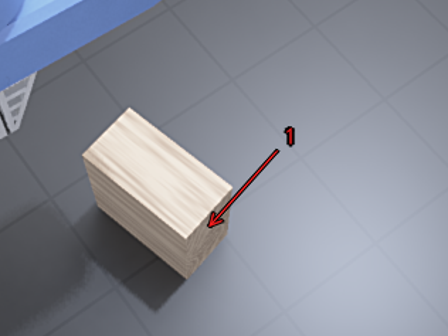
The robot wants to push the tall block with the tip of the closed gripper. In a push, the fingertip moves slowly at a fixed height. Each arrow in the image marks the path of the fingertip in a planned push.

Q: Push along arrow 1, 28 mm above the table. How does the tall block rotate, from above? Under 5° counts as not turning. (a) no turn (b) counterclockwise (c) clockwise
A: c
